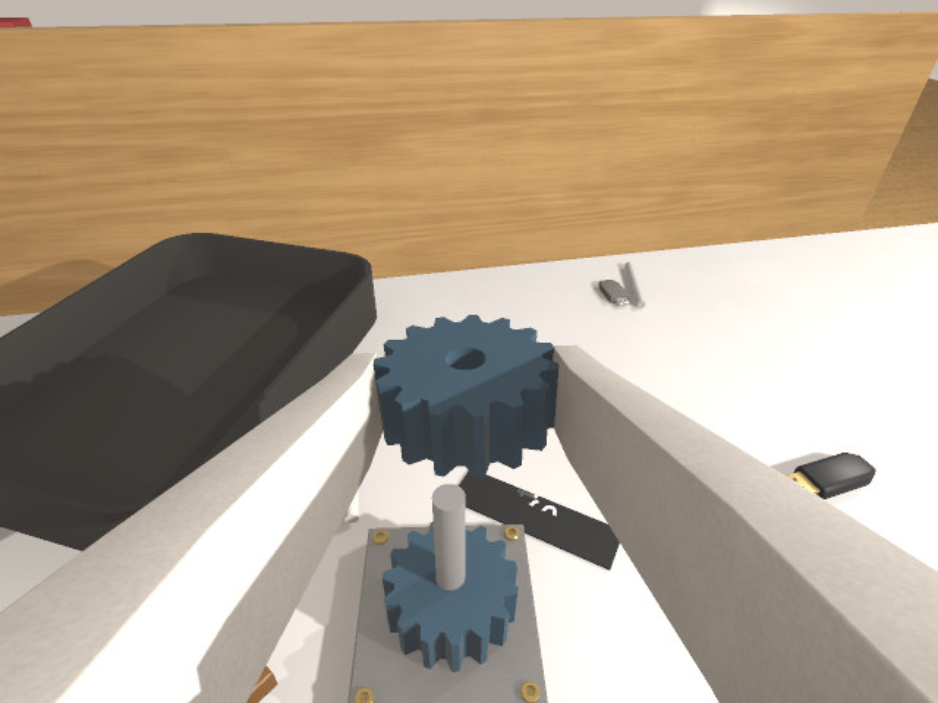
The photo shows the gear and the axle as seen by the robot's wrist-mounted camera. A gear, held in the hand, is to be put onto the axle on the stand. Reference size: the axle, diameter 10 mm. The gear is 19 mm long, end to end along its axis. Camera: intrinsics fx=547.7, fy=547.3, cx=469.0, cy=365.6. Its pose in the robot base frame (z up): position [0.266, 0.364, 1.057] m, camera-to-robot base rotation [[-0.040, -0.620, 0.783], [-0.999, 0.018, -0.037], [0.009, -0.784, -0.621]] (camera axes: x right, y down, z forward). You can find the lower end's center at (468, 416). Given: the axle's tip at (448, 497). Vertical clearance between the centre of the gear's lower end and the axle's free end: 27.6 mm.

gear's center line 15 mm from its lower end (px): (466, 371)
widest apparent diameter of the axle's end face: 34 px
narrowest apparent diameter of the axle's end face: 27 px
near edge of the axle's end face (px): (448, 510)
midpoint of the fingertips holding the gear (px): (466, 389)
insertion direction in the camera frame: [-0.01, 0.78, 0.62]
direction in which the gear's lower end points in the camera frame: [0.03, 0.83, 0.55]
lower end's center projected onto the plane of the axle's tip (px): (467, 481)
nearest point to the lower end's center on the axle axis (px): (447, 431)

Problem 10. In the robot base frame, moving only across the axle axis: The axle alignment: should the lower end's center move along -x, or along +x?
-x

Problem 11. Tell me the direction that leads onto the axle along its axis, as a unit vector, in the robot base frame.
[0.00, 0.00, -1.00]

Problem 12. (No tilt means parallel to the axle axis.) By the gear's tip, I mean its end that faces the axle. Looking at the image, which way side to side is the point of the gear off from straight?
Right

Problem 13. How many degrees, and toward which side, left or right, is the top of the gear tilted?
2 degrees, left

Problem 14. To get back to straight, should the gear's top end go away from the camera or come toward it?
Toward

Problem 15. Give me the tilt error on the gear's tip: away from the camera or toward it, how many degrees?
Toward the camera, 5°

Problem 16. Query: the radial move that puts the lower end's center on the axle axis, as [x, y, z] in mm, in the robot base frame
[-5.6, 5.8, 0.0]

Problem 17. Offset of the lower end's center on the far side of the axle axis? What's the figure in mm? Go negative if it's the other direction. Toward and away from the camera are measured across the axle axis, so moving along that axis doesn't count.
+5.7

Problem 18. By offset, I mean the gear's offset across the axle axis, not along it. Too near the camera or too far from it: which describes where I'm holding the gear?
Too far from it.

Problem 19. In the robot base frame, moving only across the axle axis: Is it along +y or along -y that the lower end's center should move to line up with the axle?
+y
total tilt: 5 degrees
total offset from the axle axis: 8.1 mm
